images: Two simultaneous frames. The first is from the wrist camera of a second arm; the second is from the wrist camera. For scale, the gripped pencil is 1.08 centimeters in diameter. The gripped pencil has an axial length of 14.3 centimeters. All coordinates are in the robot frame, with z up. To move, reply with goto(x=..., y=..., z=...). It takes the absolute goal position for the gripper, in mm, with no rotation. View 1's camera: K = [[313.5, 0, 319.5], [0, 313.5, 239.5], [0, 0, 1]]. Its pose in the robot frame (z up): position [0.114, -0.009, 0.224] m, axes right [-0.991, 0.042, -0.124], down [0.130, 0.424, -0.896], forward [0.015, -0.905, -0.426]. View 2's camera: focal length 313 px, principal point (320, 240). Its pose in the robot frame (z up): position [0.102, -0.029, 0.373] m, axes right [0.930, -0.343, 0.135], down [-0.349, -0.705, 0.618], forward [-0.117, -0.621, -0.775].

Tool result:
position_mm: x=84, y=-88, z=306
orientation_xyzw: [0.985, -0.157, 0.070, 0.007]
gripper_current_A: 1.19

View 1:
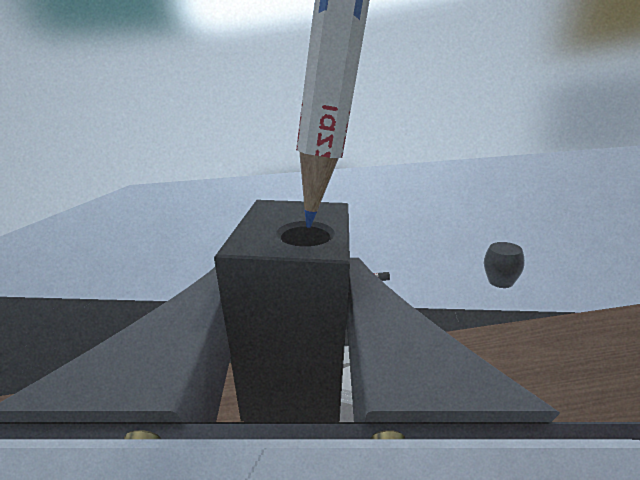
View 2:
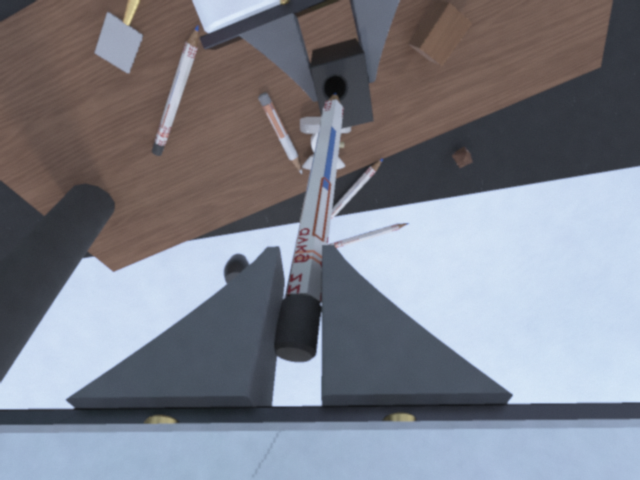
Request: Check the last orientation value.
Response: [0.985, -0.157, 0.070, 0.007]

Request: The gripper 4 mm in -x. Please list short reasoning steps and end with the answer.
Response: Now at x=84, y=-88, z=306
Move by x=-4, y=0, z=0
x: 84 - 4 = 80
y: -88 + 0 = -88
z: 306 + 0 = 306
Answer: goto(x=80, y=-88, z=306)
